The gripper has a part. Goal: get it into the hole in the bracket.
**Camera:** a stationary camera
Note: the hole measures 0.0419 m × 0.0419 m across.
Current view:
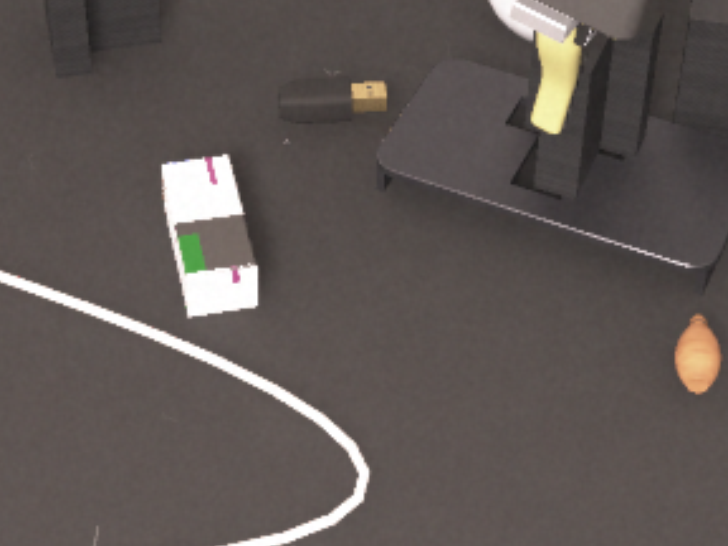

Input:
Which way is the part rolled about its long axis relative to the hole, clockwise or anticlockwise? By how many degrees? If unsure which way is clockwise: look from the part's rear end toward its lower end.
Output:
Anticlockwise, 2 degrees
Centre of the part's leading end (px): x=572, y=156
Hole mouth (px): x=558, y=152
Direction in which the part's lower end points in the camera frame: [-0.04, 0.75, 0.66]
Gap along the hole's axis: 0.0 cm
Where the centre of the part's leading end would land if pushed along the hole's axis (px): x=572, y=156
